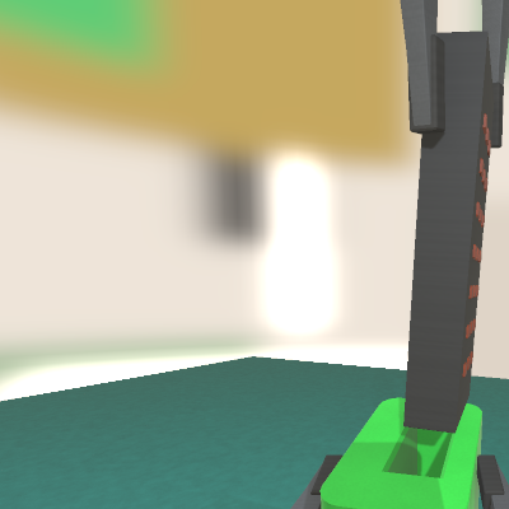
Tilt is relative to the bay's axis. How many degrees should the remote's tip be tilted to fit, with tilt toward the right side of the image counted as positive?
3.5°
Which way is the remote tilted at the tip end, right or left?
Left
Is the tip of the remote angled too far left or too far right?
Too far left
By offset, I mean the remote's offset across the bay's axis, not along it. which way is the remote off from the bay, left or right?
right
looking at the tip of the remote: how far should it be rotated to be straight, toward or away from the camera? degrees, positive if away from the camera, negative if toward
+7.9°
